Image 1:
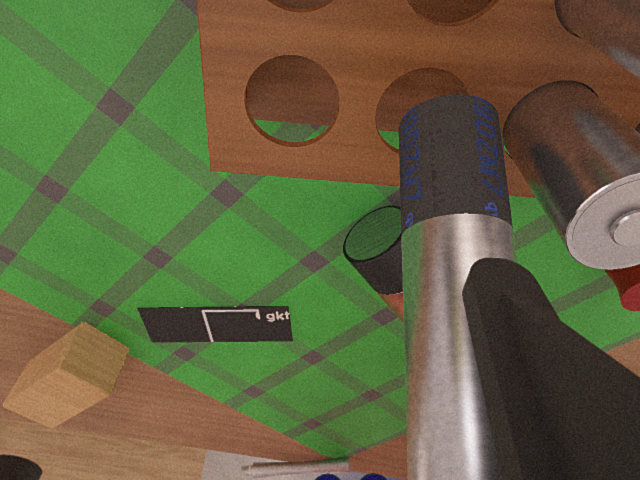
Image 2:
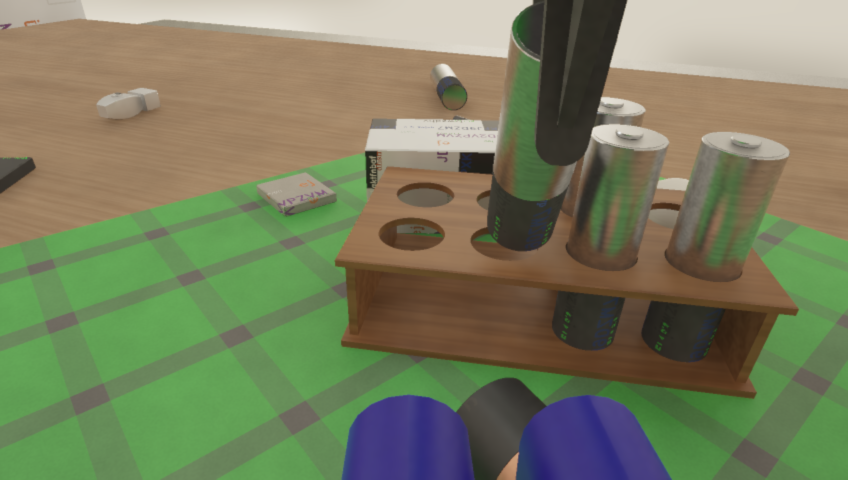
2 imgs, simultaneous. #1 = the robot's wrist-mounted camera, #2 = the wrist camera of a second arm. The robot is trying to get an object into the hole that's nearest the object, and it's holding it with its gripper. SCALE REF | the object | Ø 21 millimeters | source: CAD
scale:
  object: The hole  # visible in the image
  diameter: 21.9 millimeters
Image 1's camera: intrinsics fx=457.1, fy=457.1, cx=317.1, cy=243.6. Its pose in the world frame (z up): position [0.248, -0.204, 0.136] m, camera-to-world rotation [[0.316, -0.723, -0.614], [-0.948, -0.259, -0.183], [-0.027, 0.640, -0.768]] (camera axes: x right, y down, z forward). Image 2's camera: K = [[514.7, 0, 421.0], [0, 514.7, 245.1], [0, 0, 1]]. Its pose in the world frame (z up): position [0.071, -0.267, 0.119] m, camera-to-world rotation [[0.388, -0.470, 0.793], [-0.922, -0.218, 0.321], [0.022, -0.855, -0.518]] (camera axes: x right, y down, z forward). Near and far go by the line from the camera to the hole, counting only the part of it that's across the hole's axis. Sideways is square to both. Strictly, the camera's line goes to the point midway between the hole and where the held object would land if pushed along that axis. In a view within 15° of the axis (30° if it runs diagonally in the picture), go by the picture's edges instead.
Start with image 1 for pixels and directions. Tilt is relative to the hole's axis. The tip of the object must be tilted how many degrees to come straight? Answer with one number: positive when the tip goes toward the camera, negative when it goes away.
-24.6°
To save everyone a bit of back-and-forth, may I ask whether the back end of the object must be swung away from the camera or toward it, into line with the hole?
Toward
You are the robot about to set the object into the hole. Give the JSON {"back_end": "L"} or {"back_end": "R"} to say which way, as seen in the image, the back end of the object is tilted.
{"back_end": "L"}
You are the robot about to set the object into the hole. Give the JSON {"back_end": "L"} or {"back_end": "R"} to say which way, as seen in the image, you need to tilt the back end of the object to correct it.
{"back_end": "R"}
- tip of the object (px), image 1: (447, 125)
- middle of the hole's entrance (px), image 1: (422, 115)
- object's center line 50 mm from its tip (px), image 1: (464, 359)
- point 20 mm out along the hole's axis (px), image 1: (437, 158)
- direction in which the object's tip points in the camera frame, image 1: [0.04, -0.93, 0.38]
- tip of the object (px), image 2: (519, 223)
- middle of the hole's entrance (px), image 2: (504, 242)
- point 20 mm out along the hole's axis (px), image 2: (511, 185)
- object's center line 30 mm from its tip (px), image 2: (534, 161)
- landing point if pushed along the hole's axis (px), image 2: (517, 241)
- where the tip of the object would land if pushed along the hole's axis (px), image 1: (441, 112)
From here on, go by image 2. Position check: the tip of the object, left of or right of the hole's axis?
right
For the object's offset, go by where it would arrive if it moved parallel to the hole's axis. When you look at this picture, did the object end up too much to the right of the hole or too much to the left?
right
